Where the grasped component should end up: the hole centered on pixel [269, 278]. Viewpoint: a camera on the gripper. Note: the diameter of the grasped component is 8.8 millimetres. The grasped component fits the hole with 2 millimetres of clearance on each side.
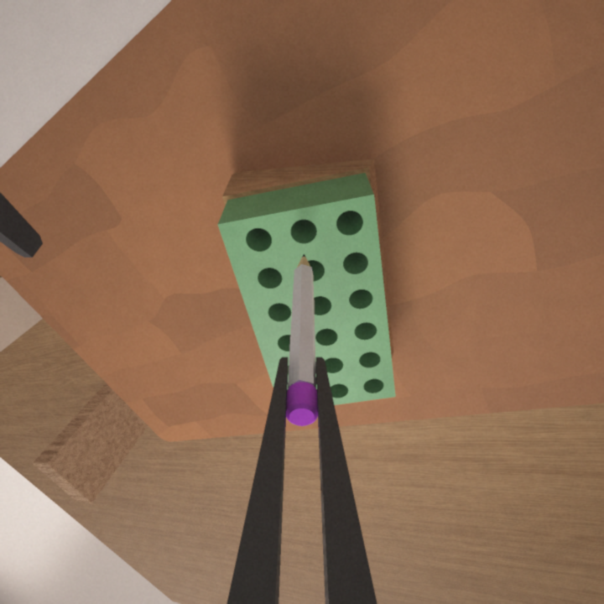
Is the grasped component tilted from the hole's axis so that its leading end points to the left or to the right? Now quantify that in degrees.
right, 1°
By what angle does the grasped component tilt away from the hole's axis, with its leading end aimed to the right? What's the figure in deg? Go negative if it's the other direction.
1
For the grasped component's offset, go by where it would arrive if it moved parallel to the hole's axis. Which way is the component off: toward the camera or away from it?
Toward the camera, 19.9 mm.
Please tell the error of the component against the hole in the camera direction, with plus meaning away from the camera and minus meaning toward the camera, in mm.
-19.9 mm
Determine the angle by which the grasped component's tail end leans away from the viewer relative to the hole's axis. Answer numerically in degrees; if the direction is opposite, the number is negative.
-2
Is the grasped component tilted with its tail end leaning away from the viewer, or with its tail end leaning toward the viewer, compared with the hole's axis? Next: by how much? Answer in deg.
toward, 2°
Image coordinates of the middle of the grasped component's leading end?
[304, 255]
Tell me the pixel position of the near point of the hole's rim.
[270, 267]
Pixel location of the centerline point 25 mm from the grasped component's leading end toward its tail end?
[303, 280]
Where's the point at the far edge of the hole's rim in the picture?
[269, 288]
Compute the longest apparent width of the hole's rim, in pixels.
25 px
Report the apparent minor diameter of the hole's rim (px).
21 px
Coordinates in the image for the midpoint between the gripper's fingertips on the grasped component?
[301, 361]
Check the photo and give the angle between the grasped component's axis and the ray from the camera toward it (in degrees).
26°
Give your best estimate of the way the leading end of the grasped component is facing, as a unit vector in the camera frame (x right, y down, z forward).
[0.01, -0.53, 0.85]
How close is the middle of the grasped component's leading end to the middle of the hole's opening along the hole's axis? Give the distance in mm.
9.3 mm
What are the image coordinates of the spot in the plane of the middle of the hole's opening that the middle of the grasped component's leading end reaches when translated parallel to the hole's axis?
[303, 246]
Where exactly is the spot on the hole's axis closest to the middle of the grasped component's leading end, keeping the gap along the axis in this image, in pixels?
[268, 288]
